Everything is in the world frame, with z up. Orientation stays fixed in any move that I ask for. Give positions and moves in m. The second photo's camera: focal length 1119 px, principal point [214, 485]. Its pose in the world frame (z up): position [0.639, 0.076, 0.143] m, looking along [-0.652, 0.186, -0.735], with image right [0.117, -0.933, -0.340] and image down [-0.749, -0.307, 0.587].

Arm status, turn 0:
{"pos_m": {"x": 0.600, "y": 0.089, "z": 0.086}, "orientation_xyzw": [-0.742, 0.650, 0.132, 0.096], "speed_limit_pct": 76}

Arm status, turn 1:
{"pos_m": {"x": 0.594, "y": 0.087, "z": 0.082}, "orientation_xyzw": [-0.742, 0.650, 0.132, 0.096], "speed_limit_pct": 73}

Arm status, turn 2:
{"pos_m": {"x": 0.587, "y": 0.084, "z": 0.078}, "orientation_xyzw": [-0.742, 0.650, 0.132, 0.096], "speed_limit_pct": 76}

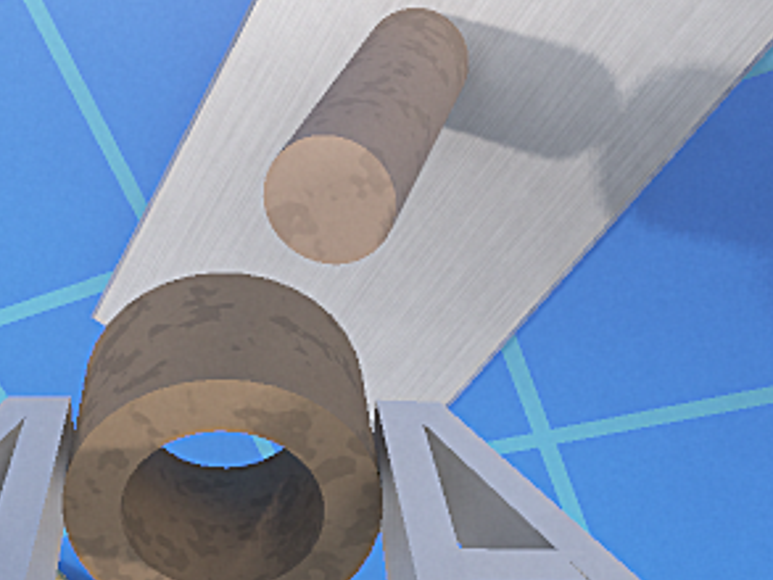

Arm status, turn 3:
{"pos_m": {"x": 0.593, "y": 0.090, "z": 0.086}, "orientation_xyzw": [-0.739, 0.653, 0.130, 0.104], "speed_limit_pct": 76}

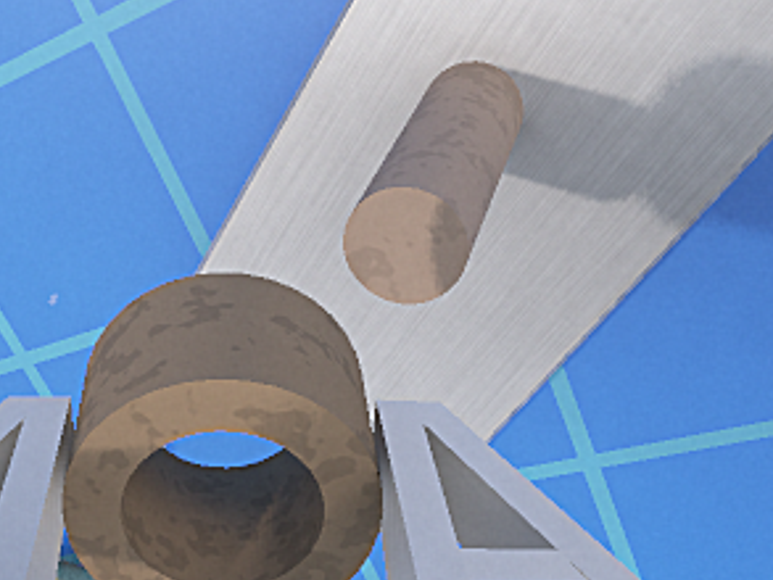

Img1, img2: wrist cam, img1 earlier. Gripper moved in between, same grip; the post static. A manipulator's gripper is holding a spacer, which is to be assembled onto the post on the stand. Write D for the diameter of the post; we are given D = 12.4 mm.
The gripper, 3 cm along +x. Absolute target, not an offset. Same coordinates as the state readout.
{"x": 0.623, "y": 0.090, "z": 0.086}

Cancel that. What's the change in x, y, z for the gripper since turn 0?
{"x": -0.007, "y": 0.001, "z": 0.000}
